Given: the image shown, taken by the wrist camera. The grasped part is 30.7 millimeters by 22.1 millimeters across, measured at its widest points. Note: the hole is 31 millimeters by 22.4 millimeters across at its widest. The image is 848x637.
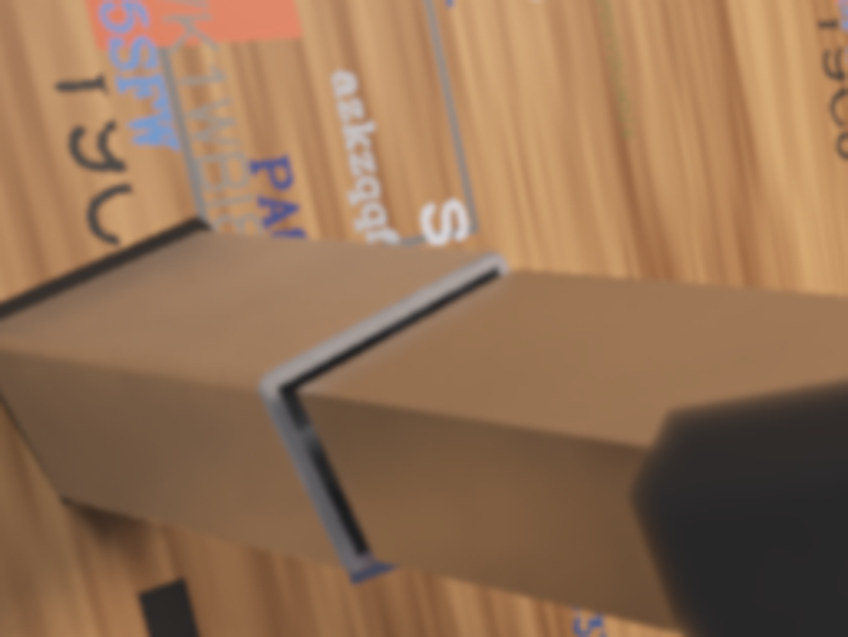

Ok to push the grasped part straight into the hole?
Yes. It's lined up and straight, so guide it straight in.
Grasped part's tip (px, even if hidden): (441, 408)
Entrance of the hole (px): (429, 406)
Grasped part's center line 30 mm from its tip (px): (619, 436)
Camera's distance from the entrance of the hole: 20.1 cm
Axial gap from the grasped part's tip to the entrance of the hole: 2 mm
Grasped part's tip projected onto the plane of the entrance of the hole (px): (429, 406)
